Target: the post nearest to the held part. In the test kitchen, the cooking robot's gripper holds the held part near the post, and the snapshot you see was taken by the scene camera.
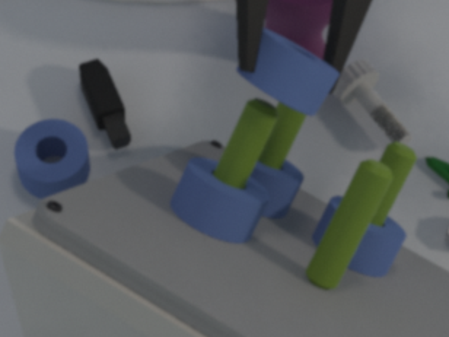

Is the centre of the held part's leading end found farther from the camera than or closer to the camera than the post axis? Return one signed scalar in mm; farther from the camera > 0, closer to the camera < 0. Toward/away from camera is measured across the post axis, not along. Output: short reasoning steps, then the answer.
Leading end at [274, 92], post at [265, 103]
Gap along the axis ≈ 4.3 mm
Pushed straight on, it lands at [269, 104]
Its miss has a component of 0.8 px farther from the camera
Scale that way ≈ 0.73 px/mm
Offset = 0.8 / 0.73 = 1.1 mm
Answer: 1.1
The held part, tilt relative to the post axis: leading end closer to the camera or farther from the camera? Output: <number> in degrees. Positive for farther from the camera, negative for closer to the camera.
-5
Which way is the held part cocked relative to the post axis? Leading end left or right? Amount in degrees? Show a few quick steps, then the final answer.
Leading end at [274, 92]
10 mm back along its center line: [291, 64]
If it were straight, that would be at [288, 63]
The difference has a component of 3.2 px right
At about 3.27 px/mm, that's 3.2 / 3.27 = 1.0 mm
Its rear end leans asin(1.0 / 10) = 6° that way, so its leading end points left
Answer: 6° left
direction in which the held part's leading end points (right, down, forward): [-0.50, 0.85, 0.19]
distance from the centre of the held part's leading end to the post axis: 1.6 mm
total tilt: 8°
